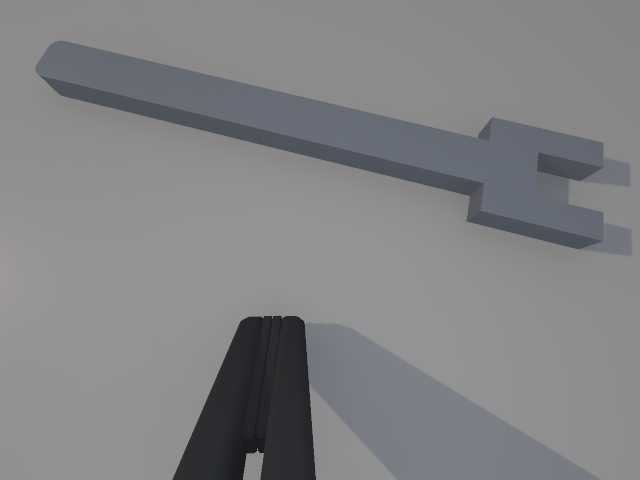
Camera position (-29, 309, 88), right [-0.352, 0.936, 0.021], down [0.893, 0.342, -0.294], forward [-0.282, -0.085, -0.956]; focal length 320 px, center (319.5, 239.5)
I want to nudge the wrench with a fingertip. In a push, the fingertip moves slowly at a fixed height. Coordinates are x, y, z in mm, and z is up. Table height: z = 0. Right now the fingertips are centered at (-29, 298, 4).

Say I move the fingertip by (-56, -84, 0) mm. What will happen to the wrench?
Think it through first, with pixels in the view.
The push goes from (273, 323) to (103, 61).
In the view, it goes mostly up.
The center of mass is at (333, 134).
The push's line passes left of the center of mass.
Pushing up, left of the center of mass, turns it clockwise.
Answer: It slides, and turns clockwise by about 10° (seen from above).

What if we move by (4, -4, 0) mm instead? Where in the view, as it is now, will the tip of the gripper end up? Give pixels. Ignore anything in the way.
(253, 333)

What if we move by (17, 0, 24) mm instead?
(216, 415)

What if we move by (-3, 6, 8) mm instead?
(296, 319)

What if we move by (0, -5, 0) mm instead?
(255, 316)

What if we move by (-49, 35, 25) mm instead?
(503, 156)
